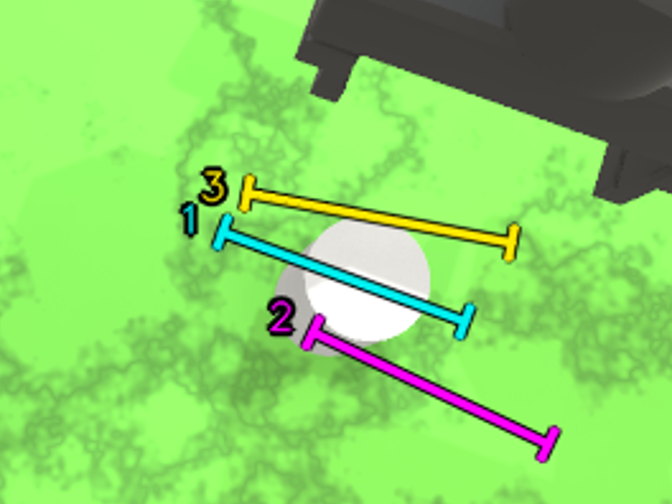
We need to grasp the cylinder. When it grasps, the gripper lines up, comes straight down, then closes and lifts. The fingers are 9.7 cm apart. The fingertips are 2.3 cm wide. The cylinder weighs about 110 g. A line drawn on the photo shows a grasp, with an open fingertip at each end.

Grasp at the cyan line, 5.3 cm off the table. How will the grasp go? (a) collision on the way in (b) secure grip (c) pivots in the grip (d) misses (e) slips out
b
